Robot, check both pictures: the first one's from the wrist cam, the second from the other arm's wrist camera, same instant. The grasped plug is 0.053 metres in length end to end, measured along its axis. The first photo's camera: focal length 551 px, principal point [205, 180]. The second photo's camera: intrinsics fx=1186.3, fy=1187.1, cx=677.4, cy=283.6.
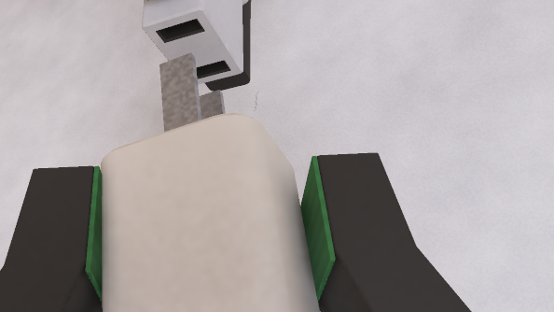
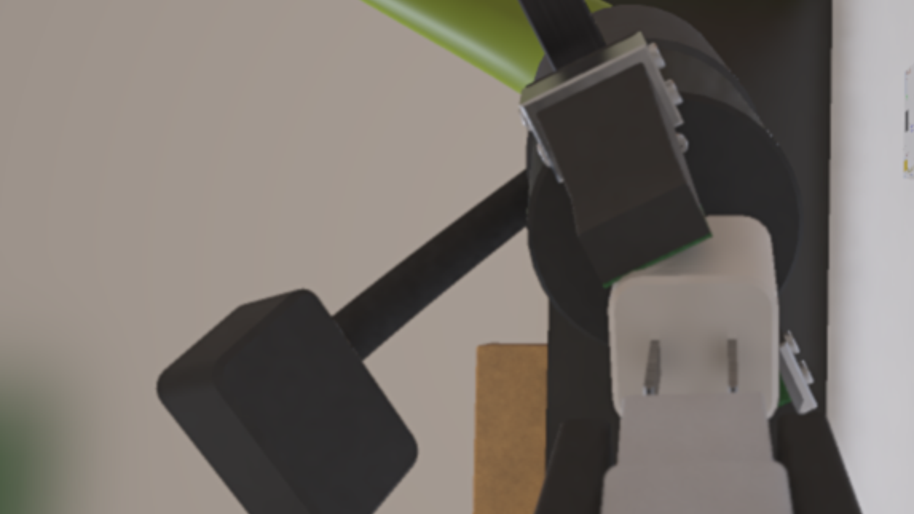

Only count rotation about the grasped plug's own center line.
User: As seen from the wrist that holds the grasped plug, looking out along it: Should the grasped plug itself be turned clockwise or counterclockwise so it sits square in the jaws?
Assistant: clockwise
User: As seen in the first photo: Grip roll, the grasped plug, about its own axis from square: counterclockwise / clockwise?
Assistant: counterclockwise
